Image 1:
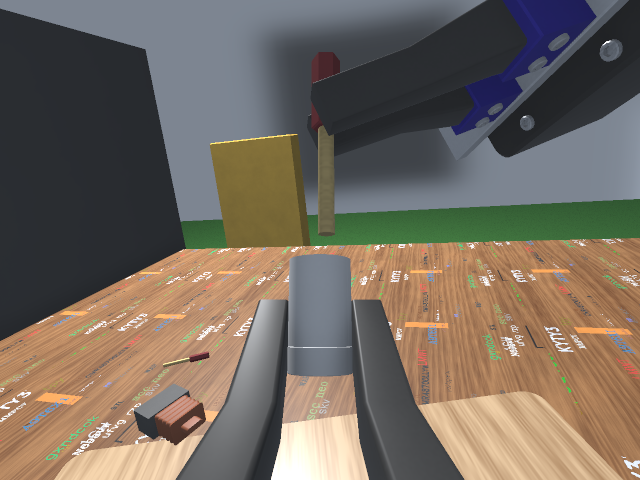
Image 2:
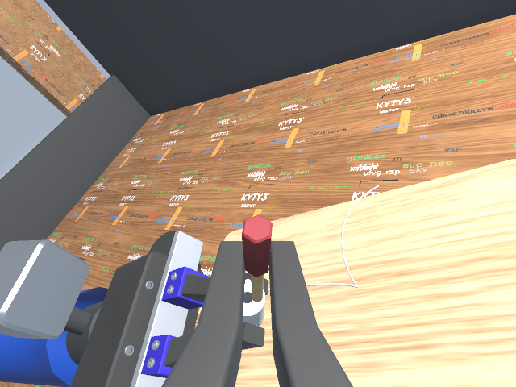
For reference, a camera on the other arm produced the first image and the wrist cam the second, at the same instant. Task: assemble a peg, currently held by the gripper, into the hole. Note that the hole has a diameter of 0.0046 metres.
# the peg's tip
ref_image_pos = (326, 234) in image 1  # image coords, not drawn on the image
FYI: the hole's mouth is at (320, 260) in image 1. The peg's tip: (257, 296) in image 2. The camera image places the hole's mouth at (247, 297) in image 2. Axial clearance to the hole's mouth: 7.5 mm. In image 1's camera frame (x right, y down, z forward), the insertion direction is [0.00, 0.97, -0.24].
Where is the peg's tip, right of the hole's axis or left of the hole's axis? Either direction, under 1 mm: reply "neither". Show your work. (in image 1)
Tip at (326, 234), hole at (320, 260)
Gap along the axis ≈ 7.5 mm
Pushed straight in, it lands at (326, 263)
Its miss has a component of 6.6 px right
Scale that way ≈ 4.15 px/mm
Offset = 6.6 / 4.15 = 1.6 mm
Answer: right

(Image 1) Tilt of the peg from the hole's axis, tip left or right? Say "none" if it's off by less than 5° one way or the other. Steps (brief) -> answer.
Tip at (326, 234)
50 mm back along its center line: (325, 63)
If it were straight, that would be at (325, 63)
The difference has a component of 0.0 px left
At about 3.53 px/mm, that's 0.0 / 3.53 = 0.0 mm
Its tail end leans asin(0.0 / 50) = 0° that way
Answer: none

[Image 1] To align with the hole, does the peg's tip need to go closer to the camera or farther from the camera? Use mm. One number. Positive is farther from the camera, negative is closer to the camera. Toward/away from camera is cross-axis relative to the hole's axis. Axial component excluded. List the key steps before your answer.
Image 1: tip at (326, 234), hole at (320, 260)
Image 2: tip at (257, 296), hole at (247, 297)
Let g be the gap along the axis, d the offset away from image 1's camera, and s the offset to the right in image 1
s ≈ 1.6 mm
In image 1 it looks 6.6 mm out along the axis: 0.98 g - 0.19 d = 6.6
In image 2 it looks 3.8 mm across the axis (right is positive): 0.98 d - 0.21 s = 3.8
Solving: g = 7.6 mm, d = 4.2 mm
Answer: -4.2
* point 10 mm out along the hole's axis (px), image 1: (320, 219)
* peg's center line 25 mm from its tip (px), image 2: (257, 270)
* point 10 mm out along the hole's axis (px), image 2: (246, 288)
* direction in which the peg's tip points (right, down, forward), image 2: [0.00, 0.59, 0.81]
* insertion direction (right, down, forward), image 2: [0.00, 0.59, 0.81]
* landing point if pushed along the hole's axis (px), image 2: (257, 302)
